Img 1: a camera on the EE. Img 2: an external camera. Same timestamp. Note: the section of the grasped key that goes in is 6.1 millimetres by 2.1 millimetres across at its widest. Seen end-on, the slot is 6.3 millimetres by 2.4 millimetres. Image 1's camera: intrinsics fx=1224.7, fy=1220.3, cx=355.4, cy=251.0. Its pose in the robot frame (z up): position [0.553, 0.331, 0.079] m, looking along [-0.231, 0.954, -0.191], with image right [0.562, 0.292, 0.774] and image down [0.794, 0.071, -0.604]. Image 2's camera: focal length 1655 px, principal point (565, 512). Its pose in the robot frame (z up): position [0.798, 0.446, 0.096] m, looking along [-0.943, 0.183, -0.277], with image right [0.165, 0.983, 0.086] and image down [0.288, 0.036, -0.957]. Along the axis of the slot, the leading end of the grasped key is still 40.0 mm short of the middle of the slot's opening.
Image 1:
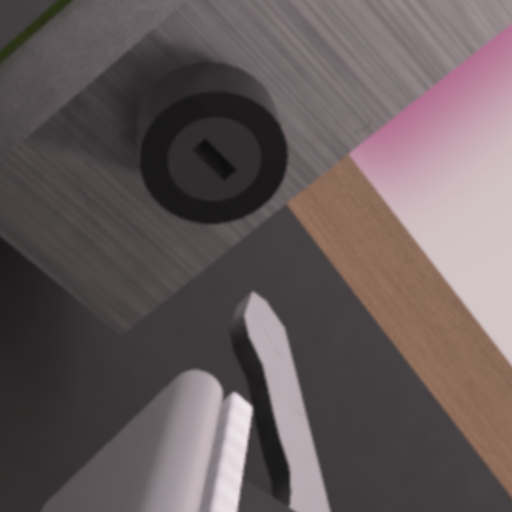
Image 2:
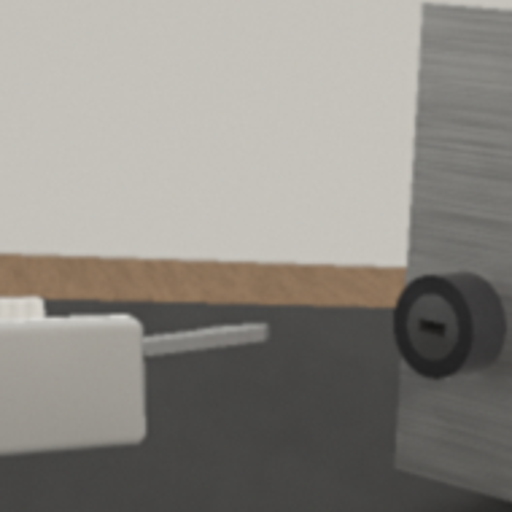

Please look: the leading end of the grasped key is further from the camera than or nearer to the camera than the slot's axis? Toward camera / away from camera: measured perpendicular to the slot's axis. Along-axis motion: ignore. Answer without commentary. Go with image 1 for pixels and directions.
nearer

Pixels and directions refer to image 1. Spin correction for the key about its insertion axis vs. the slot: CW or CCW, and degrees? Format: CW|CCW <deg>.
CW 5.8

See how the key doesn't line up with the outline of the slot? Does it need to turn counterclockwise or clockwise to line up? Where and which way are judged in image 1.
clockwise

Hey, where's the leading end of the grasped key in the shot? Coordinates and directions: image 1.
(251, 302)

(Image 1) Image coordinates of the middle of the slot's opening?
(214, 159)

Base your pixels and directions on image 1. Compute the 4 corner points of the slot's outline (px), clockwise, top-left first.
(191, 149), (205, 138), (237, 169), (223, 181)

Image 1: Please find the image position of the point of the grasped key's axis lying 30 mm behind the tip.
(295, 505)

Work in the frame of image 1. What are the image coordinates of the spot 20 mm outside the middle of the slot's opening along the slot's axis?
(230, 236)

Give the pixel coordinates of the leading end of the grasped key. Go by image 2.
(264, 331)

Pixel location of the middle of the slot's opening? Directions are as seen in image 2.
(432, 327)

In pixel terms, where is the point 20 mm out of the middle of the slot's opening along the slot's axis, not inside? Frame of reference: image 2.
(358, 337)

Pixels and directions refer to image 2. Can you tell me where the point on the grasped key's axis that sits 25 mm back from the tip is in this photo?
(145, 345)

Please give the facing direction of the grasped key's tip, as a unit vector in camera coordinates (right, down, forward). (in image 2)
[0.58, -0.18, 0.79]

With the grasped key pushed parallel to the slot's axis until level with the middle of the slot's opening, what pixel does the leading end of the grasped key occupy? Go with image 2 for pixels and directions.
(422, 311)

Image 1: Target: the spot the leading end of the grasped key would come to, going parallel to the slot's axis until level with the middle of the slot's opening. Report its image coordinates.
(215, 134)
